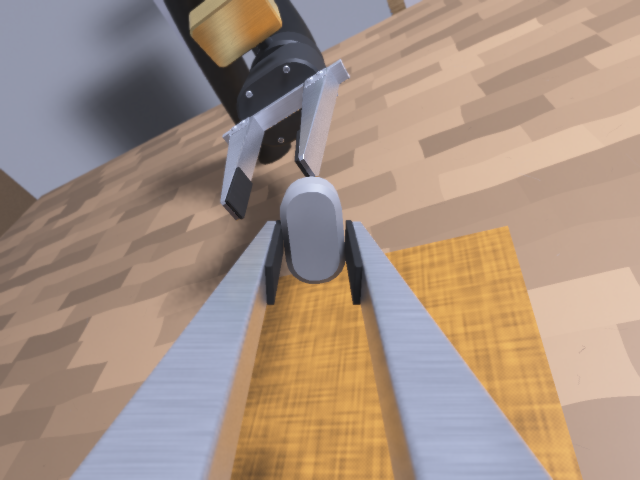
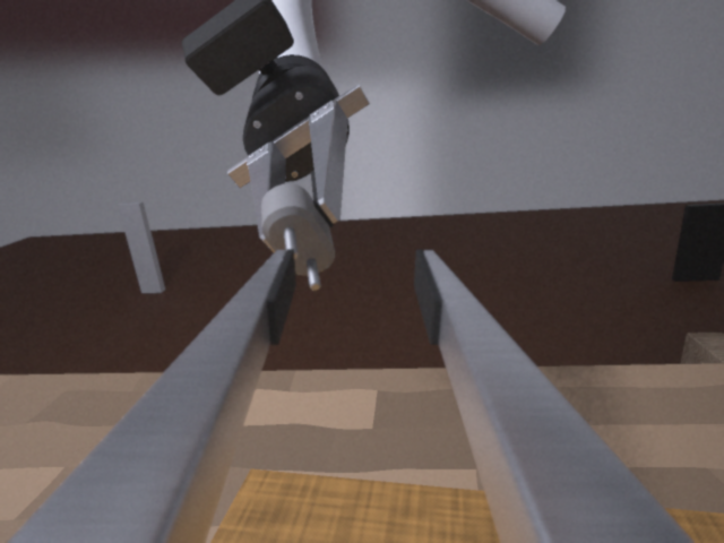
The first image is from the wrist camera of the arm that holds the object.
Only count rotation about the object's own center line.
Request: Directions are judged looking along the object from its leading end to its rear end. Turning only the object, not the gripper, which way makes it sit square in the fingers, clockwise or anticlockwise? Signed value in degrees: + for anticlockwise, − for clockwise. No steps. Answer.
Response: 6

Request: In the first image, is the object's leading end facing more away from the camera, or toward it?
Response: away

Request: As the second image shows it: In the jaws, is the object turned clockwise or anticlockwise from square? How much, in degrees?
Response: clockwise, 6°
